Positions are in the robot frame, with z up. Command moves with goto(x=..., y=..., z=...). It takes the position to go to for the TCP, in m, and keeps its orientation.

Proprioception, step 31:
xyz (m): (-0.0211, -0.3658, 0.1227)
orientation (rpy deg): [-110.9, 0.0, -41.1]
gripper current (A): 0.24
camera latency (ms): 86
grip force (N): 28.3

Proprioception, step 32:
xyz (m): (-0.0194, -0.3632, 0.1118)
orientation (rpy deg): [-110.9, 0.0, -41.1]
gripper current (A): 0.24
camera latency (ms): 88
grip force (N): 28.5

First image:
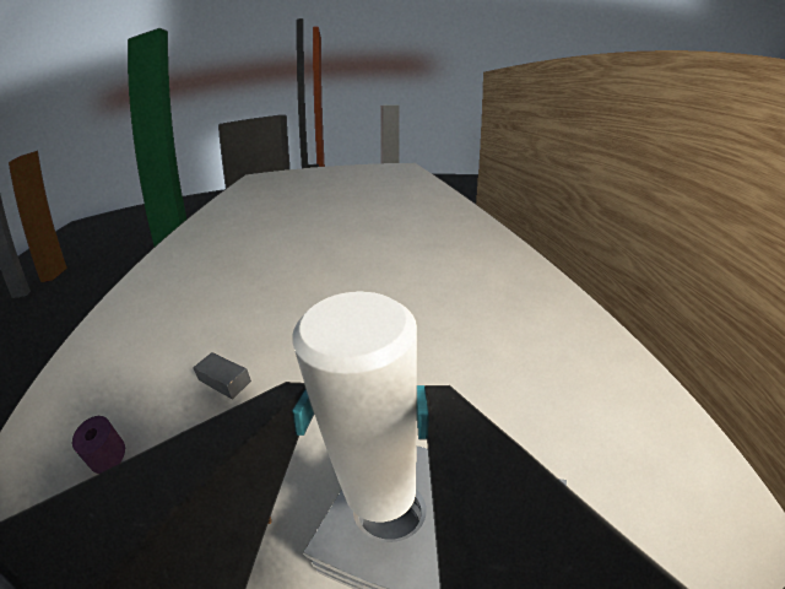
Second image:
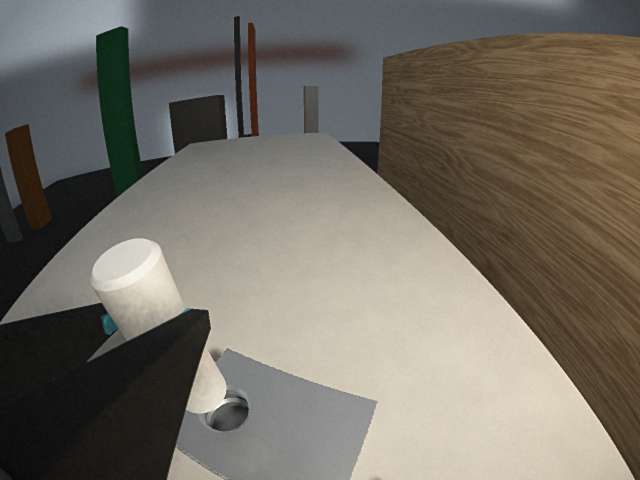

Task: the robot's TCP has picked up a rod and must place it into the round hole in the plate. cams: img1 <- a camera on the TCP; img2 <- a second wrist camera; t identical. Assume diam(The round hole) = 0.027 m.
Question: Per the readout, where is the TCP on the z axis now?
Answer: 0.1118
